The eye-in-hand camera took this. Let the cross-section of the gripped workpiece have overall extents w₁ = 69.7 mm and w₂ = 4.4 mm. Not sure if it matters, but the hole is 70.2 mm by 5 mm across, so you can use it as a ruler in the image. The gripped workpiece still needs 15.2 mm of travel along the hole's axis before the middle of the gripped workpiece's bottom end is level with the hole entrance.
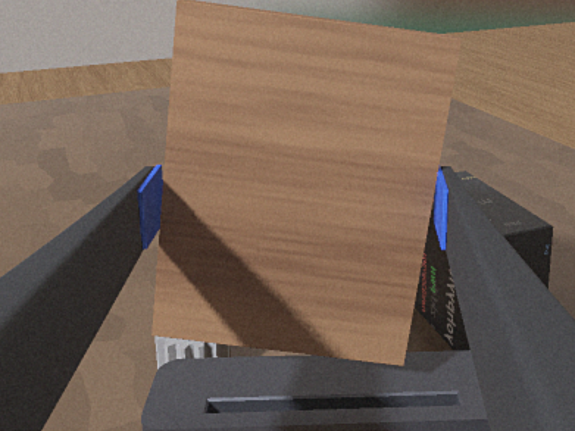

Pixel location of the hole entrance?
(334, 401)

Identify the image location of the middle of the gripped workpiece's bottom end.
(279, 346)

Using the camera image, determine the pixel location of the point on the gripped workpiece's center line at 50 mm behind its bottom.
(300, 179)

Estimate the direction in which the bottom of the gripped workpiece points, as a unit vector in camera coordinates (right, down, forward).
[-0.14, 0.96, 0.25]

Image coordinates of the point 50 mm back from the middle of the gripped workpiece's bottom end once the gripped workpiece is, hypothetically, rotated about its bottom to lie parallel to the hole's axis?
(273, 178)

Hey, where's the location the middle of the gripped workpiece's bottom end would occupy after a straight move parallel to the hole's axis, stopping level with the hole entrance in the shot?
(280, 393)

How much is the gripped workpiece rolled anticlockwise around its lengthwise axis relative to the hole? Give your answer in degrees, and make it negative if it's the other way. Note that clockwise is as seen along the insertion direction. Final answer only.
-3

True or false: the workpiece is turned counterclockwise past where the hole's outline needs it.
False

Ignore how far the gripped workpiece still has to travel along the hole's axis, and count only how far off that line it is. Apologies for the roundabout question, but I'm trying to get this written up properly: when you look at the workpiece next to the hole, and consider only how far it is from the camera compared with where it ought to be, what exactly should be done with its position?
Move it closer to the camera

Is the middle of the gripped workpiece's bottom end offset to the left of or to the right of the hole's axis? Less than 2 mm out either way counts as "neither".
Left
